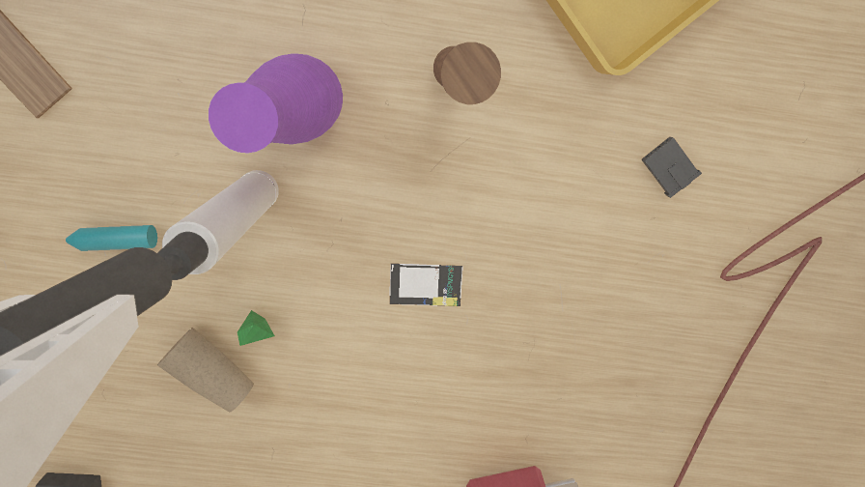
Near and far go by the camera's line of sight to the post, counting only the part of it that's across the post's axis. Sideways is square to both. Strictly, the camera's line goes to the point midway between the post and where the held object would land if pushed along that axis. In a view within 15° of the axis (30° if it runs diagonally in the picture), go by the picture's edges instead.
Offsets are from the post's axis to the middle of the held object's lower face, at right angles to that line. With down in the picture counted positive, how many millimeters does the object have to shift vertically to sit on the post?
2.8 mm
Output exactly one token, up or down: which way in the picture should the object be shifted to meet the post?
down
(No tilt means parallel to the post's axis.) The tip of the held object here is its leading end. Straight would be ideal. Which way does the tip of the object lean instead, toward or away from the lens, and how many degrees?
Toward the lens, 5°
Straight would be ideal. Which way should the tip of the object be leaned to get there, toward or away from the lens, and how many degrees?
Away from the lens, 5°
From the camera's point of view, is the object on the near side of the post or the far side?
The near side.
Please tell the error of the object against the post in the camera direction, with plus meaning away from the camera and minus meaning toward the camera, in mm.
-5.2 mm
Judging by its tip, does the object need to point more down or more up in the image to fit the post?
up
